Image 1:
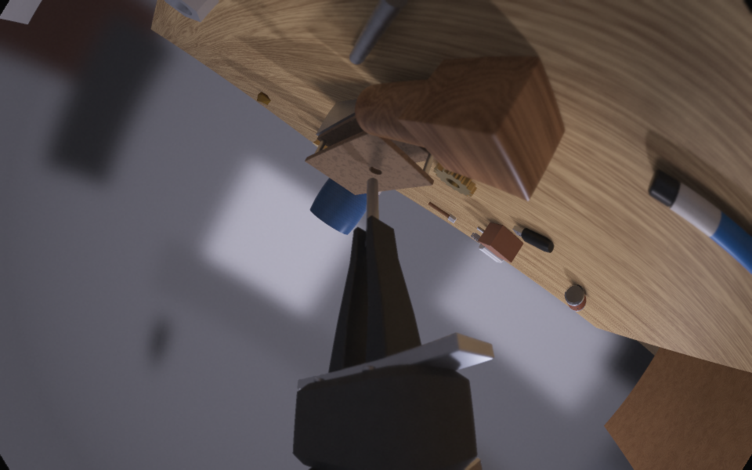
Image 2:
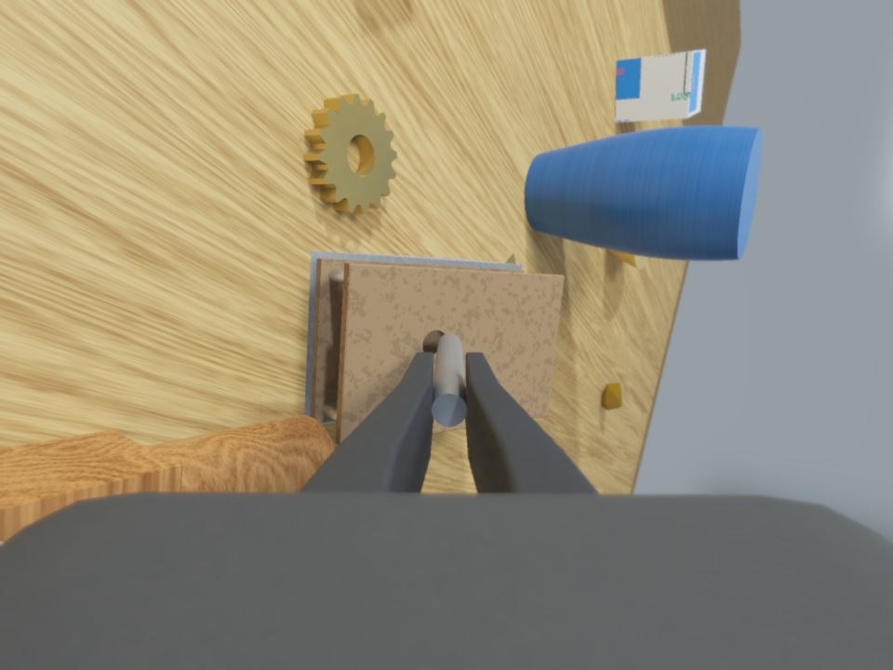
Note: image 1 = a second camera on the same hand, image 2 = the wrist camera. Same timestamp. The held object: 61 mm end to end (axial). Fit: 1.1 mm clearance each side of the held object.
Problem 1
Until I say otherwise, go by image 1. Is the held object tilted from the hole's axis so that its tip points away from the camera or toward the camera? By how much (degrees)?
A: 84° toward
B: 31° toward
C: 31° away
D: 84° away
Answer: C
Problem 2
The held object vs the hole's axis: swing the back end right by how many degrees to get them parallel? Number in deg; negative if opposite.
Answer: -13
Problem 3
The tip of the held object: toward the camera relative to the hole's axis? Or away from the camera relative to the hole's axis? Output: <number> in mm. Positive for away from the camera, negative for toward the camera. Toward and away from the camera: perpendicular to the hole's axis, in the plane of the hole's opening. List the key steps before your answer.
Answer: Image 1: tip at [372, 182], hole at [375, 170]
Image 2: tip at [449, 345], hole at [435, 344]
Let g be the gap along the axis, d the offset away from image 1's camera, and s the offset to the right in image 1
s ≈ 1.4 mm
In image 1 it looks 8.6 mm out along the axis: 0.9 g + 0.44 d = 8.6
In image 2 it looks -1.5 mm across the axis (down is positive): -0.77 d - 0.64 s = -1.5
Solving: g = 9.2 mm, d = 0.8 mm
Answer: 0.8
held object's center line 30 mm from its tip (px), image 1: [372, 210]
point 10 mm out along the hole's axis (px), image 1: [370, 182]
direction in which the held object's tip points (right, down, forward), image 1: [-0.01, -0.75, 0.66]
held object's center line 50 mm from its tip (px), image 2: [449, 394]
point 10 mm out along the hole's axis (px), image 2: [450, 350]
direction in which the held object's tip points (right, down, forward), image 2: [0.01, -0.23, 0.97]
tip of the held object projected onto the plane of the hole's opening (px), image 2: [435, 340]
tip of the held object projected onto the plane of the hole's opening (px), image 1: [376, 171]
